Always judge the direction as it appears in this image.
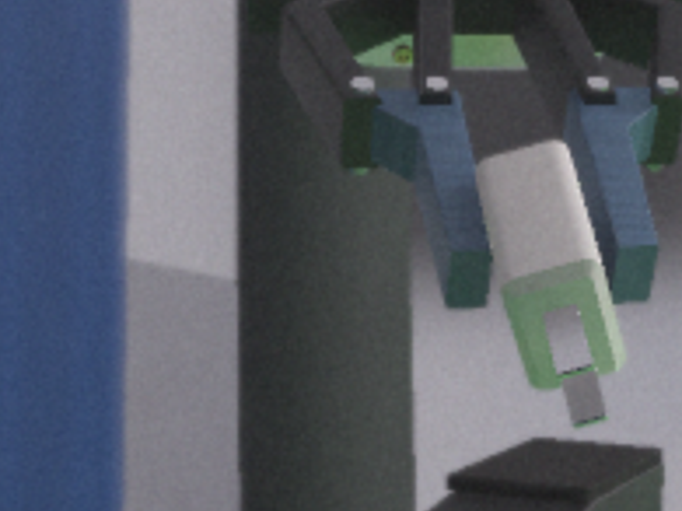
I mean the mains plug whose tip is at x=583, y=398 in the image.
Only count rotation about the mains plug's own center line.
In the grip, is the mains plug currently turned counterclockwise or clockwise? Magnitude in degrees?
Counterclockwise, 18°
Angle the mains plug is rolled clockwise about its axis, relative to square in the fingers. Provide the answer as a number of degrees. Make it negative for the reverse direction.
-18
